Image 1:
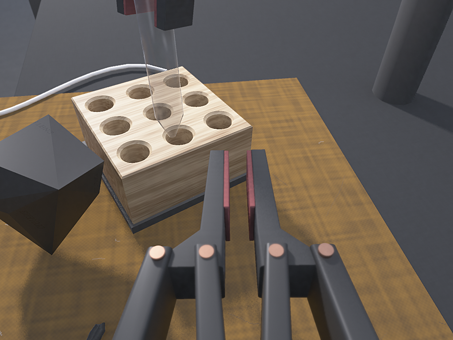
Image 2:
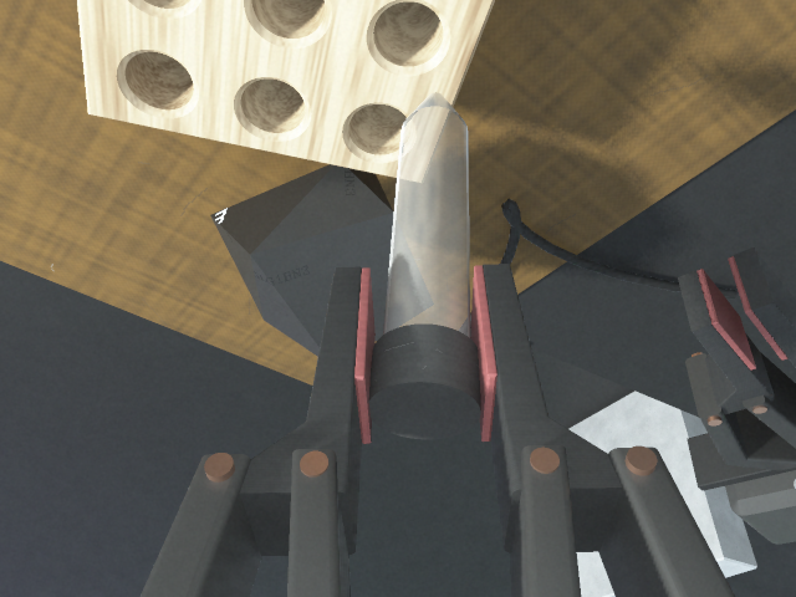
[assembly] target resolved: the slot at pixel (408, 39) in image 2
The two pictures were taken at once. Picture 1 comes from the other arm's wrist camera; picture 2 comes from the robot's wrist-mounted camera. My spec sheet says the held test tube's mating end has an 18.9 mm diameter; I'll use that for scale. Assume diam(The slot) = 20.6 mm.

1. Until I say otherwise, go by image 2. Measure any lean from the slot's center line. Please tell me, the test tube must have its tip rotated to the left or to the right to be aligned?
To the left.
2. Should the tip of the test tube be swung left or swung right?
It should be swung left.
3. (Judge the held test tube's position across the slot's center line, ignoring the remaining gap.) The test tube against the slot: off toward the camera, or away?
away
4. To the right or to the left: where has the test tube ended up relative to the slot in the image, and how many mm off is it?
To the right, 7.4 mm
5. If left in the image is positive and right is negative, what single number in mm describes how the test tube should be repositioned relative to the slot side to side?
+7.4 mm
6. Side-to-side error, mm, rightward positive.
7.4 mm
